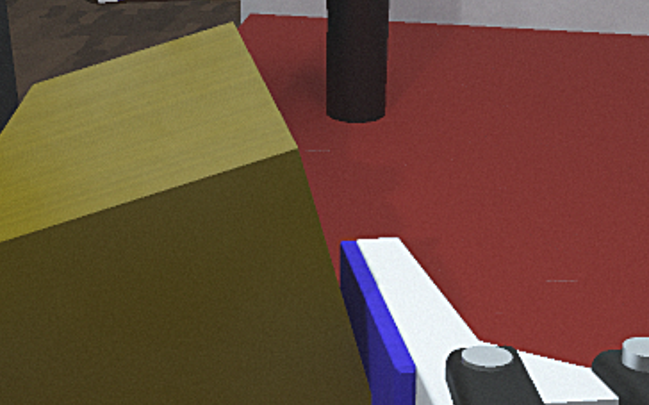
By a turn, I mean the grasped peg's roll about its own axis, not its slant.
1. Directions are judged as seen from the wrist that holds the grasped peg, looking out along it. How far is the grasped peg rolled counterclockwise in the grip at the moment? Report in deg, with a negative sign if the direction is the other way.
16
